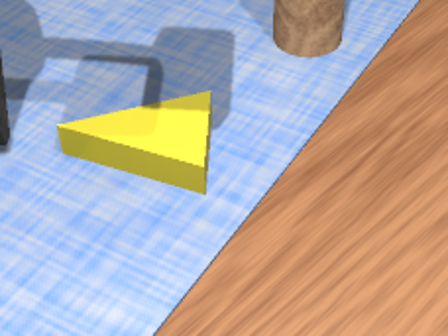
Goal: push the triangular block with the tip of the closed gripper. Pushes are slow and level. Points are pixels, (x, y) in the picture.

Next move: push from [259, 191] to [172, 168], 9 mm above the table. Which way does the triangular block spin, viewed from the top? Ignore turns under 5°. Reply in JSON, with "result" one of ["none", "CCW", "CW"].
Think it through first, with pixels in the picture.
In the picture, it goes mostly left.
The center of mass is at [158, 140].
The push's line passes below the center of mass.
Pushing left, below the center of mass, turns it clockwise.
Answer: {"result": "CW"}
